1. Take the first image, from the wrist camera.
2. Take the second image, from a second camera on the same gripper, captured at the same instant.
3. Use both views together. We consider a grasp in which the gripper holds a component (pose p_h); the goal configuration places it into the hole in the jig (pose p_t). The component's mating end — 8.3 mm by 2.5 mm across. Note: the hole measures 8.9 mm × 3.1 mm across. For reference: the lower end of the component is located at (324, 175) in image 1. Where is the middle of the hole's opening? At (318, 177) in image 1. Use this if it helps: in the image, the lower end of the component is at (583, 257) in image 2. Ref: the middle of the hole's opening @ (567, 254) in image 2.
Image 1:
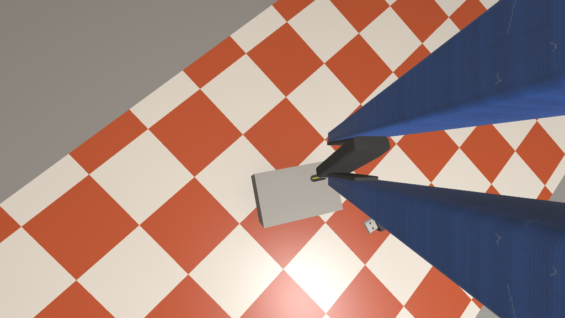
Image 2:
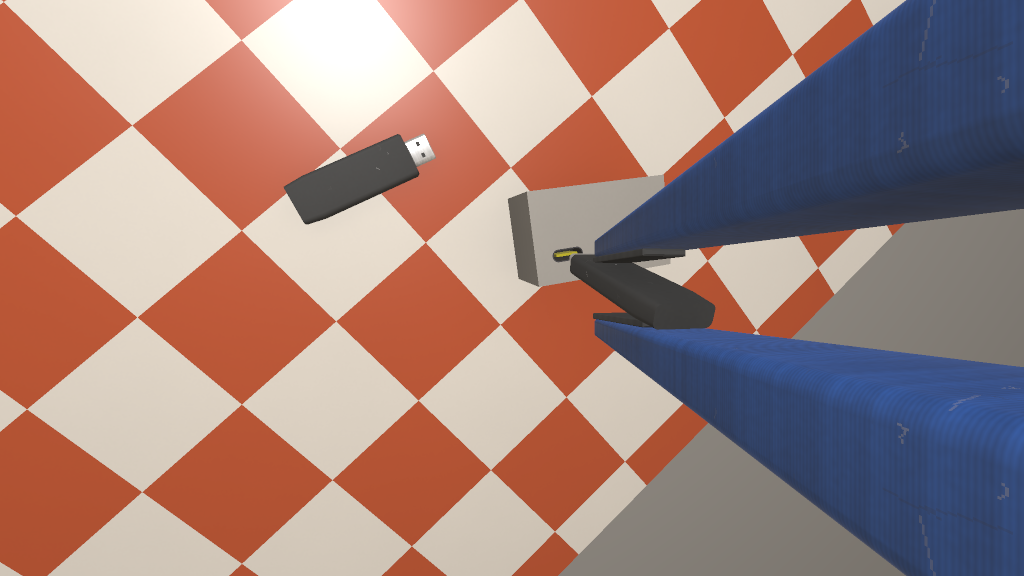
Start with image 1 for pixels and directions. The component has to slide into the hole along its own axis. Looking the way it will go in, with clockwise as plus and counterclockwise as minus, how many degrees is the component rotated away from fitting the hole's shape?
+10°
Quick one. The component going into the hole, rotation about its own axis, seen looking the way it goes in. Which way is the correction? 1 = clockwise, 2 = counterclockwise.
2
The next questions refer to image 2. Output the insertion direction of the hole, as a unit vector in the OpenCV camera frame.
[-0.23, -0.12, 0.97]
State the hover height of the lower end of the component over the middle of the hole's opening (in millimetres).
10
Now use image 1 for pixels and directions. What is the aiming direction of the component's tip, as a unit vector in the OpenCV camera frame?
[-0.17, 0.30, 0.94]
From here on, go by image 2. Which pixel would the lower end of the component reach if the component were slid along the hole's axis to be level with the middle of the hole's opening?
(569, 256)
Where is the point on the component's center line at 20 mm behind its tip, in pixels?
(618, 278)
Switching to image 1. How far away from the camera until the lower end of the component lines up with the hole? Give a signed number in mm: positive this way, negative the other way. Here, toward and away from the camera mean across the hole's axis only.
0
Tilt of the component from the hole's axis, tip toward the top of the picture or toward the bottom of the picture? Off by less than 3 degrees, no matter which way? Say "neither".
Down
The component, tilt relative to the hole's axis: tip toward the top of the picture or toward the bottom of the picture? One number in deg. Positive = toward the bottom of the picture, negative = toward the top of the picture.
11
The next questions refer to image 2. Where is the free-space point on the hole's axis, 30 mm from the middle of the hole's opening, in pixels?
(615, 260)
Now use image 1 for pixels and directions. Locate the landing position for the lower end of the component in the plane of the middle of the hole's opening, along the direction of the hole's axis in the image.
(317, 176)
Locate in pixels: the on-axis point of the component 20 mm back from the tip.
(341, 164)
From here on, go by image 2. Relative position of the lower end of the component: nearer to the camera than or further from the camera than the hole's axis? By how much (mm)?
1 mm further
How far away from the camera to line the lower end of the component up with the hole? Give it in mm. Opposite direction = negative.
-1
